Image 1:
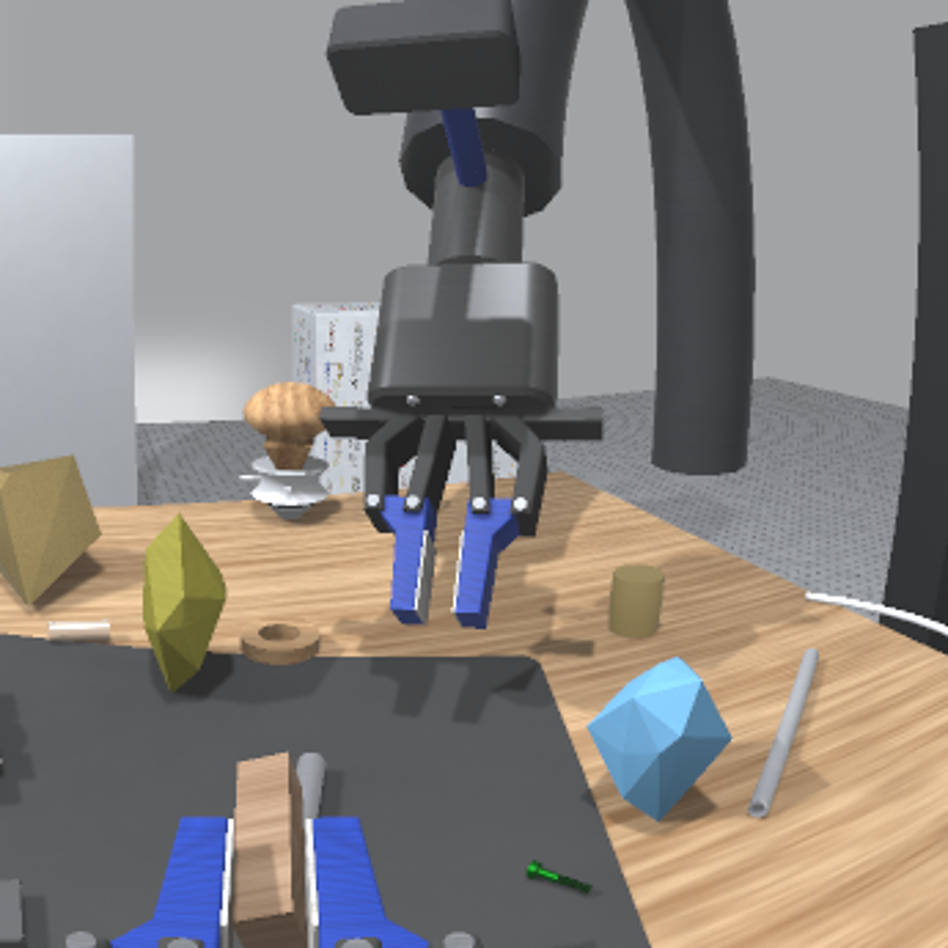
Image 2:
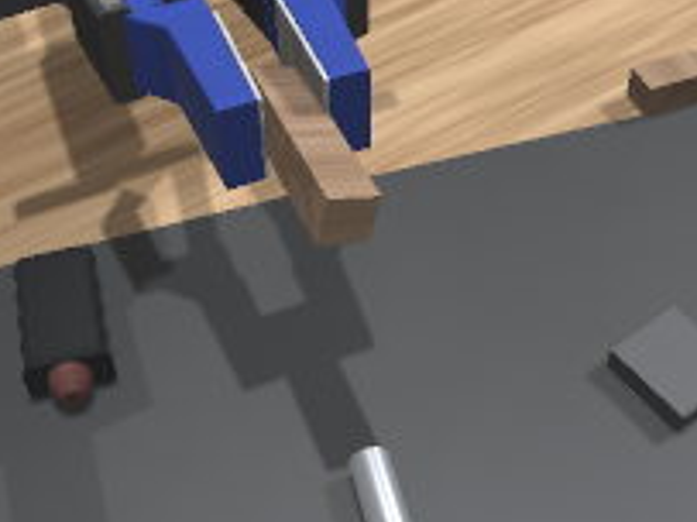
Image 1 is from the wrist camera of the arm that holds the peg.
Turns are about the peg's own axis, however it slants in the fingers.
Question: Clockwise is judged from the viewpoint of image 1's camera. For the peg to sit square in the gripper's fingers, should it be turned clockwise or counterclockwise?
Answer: Clockwise
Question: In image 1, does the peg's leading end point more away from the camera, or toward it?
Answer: Away
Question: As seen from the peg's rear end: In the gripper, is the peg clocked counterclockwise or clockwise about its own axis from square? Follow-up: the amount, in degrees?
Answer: 17 degrees counterclockwise
